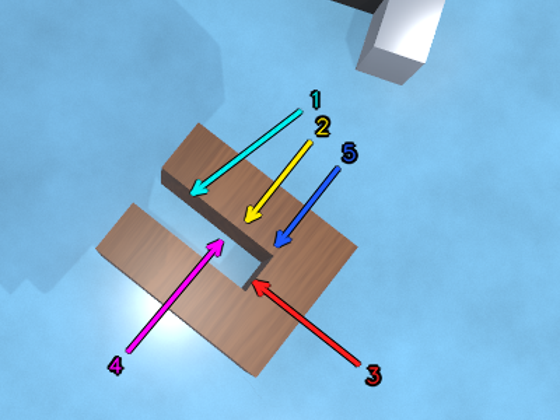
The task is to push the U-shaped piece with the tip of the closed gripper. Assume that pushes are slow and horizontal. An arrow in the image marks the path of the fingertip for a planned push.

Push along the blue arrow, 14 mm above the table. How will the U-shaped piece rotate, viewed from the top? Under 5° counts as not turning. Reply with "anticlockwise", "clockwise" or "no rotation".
clockwise
